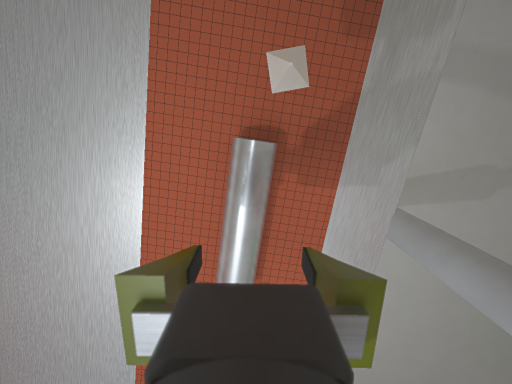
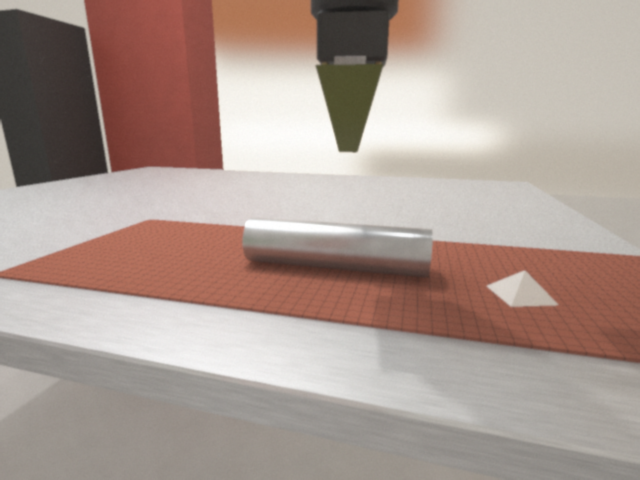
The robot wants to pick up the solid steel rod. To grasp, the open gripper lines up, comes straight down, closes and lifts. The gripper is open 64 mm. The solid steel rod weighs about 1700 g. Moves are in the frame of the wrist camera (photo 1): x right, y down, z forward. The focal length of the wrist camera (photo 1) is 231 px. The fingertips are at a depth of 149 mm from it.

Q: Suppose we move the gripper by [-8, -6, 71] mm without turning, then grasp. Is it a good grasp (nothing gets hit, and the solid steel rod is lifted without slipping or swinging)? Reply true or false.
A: false
